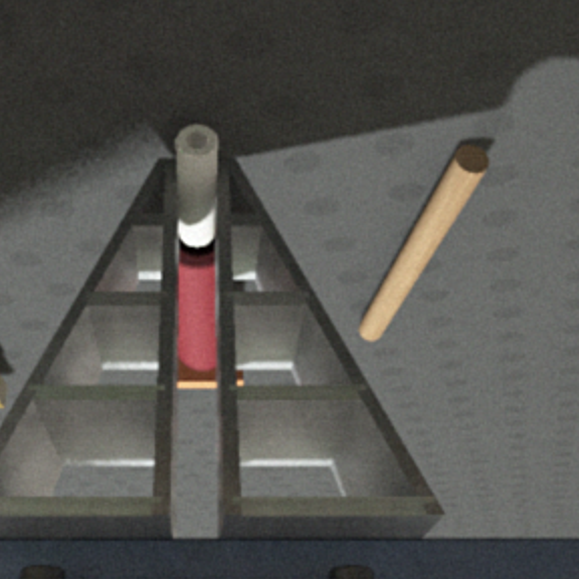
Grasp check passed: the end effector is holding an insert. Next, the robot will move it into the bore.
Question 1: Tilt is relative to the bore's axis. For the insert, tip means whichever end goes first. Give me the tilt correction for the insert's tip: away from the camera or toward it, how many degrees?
Away from the camera, 2°
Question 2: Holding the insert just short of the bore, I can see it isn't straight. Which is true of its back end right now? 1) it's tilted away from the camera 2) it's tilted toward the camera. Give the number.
1
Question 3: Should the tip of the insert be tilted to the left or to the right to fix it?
The tip should be tilted to the right.
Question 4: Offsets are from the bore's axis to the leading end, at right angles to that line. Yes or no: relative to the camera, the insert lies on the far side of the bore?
No
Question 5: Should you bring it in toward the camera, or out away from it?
Out away from it
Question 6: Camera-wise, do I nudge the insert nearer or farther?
farther
